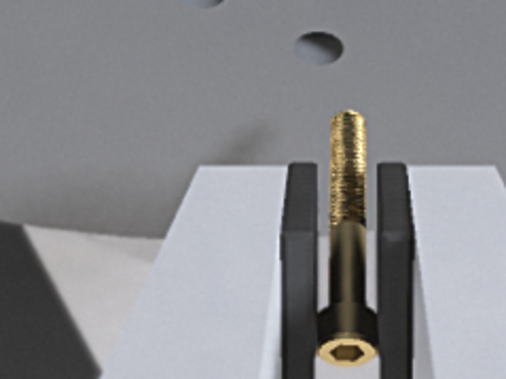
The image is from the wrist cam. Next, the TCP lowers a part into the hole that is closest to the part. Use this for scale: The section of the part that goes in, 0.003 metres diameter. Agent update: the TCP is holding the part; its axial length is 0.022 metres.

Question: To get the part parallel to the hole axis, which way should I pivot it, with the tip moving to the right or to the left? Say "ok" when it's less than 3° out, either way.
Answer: ok
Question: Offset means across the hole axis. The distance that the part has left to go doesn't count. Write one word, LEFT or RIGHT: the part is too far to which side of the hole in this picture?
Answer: RIGHT
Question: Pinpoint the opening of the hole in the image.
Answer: (318, 48)
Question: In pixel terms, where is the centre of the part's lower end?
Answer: (348, 120)
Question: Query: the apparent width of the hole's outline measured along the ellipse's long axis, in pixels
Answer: 51
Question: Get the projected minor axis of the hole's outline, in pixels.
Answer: 34
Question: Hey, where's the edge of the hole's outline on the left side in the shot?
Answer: (293, 48)
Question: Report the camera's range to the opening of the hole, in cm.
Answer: 12.2 cm
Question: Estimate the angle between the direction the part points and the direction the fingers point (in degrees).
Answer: 33
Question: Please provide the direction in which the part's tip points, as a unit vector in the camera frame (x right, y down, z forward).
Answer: [0.00, -0.71, 0.71]
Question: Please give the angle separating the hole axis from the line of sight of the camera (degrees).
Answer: 48
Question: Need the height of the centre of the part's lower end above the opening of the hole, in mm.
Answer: 8.1
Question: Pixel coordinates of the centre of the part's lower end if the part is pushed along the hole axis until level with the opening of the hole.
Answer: (348, 48)
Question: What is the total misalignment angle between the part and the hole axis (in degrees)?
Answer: 0
